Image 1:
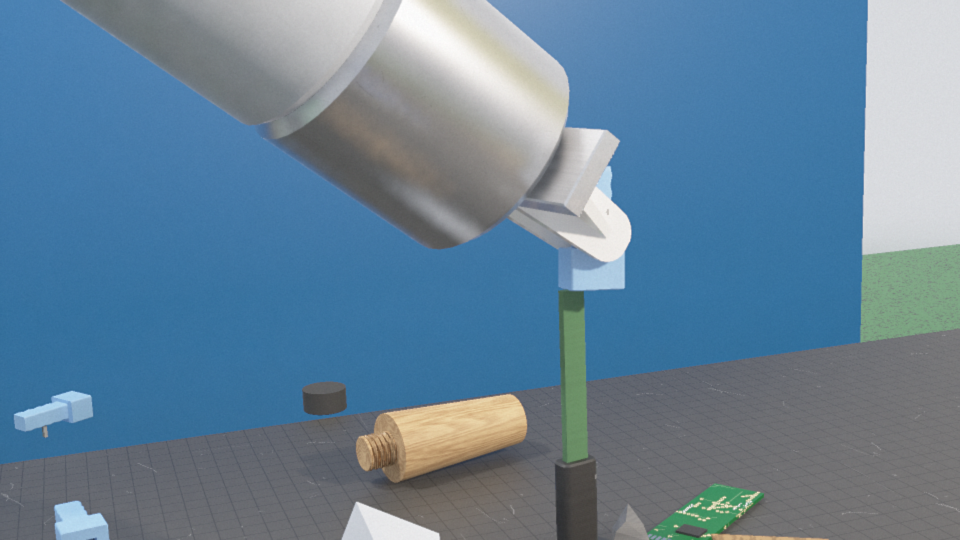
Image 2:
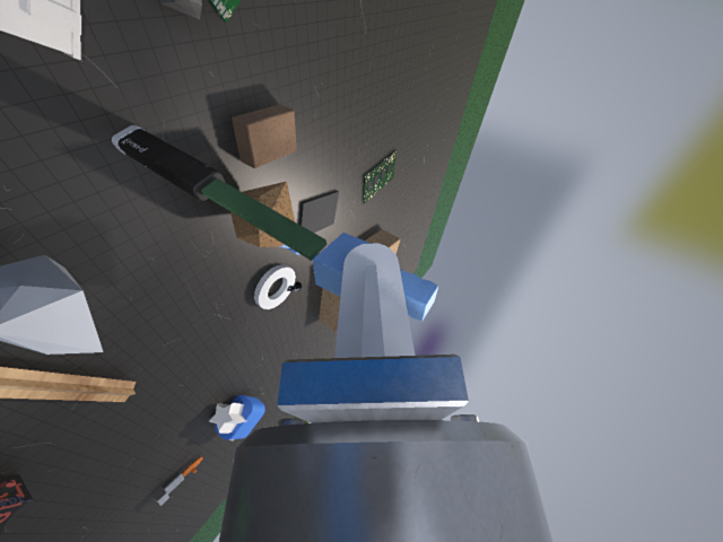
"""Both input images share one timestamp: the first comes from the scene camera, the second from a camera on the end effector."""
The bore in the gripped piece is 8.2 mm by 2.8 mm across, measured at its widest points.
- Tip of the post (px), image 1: (571, 289)
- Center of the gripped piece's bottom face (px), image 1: (591, 288)
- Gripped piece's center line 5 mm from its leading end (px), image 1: (591, 271)
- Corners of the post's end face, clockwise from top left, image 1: (558, 290), (579, 286), (584, 288), (562, 291)
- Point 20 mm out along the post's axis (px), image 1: (569, 224)
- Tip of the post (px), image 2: (318, 250)
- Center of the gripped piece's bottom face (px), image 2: (329, 257)
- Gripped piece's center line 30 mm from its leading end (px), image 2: (410, 294)
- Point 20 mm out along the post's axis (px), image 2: (370, 280)
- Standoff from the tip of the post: 1.1 mm
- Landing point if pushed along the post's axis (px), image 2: (327, 256)
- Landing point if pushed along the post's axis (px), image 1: (591, 291)
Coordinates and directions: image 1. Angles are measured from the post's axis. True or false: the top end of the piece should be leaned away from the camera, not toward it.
False
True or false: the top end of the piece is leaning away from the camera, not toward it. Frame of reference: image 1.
True
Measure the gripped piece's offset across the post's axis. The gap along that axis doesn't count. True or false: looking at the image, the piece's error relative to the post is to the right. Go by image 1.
True
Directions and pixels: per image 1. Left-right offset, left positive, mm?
-6.0 mm
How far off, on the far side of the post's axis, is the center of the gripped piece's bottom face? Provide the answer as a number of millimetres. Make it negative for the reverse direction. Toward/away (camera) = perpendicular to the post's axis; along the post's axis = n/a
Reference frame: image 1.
-3.8
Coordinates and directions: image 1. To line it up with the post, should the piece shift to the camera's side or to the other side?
the other side
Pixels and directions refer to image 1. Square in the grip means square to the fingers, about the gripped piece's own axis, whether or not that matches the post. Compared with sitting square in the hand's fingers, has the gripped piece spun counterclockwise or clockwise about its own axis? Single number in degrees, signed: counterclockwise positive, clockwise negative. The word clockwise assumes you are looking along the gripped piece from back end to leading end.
-14.8
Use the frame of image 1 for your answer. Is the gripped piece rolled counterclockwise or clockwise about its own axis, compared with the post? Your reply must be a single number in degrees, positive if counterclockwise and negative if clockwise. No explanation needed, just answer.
-14.7
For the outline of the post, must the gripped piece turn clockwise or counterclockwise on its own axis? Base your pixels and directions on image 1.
Counterclockwise
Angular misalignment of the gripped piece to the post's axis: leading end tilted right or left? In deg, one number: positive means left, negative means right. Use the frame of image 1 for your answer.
1.5
